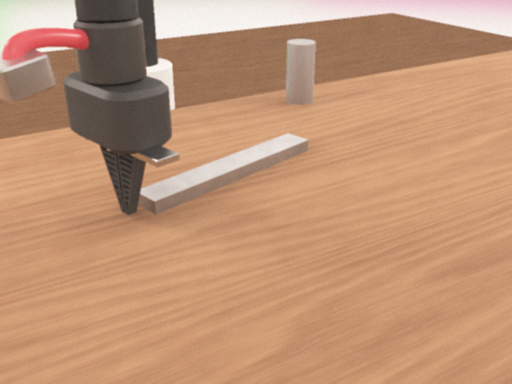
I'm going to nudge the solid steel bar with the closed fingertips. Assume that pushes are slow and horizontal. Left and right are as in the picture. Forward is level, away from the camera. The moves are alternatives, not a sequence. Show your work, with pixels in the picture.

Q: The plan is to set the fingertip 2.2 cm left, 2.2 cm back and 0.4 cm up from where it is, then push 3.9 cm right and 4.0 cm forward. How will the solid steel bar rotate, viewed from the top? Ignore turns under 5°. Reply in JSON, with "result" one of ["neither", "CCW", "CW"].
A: Center of mass: [230, 168]
Path: [98, 219] to [151, 198]
The line of the push goes through the center of mass.
That leaves almost no lever to turn it.
Answer: {"result": "neither"}

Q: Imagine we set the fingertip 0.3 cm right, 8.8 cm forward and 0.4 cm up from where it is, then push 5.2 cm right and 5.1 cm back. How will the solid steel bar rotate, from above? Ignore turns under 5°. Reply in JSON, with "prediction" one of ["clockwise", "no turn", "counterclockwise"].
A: Center of mass: [230, 168]
Path: [148, 167] to [194, 189]
Looking along the push, its line passes 5.9 cm right of the center of mass.
Pushing on the right turns it counterclockwise.
Answer: {"prediction": "counterclockwise"}

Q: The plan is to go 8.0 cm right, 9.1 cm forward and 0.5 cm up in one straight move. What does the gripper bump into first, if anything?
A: Path of the gripper's tip: [129, 211] to [223, 165]
Height above the table: 0.4 cm to 0.9 cm
After 1.3 cm, a finger hits the solid steel bar at [146, 197].
Answer: The solid steel bar

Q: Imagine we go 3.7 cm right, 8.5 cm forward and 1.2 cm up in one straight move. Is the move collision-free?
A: Path of the gripper's tip: [129, 211] to [181, 162]
Height above the table: 0.4 cm to 1.6 cm
After 1.5 cm, a finger hits the solid steel bar at [144, 195].
Answer: No

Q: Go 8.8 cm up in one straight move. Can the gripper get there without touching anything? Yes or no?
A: Path of the gripper's tip: [129, 211] to [118, 118]
Height above the table: 0.4 cm to 9.2 cm
Nothing is in the way.
Answer: Yes

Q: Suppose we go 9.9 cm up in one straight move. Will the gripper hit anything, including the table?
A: Path of the gripper's tip: [129, 211] to [117, 105]
Height above the table: 0.4 cm to 10.3 cm
Nothing is in the way.
Answer: No

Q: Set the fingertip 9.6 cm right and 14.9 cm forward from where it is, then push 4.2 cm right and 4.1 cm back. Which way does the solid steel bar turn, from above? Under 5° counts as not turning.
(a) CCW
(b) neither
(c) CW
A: Center of mass: [230, 168]
Path: [240, 149] to [278, 163]
Looking along the push, its line passes 4.9 cm left of the center of mass.
Pushing on the left turns it clockwise.
Answer: c
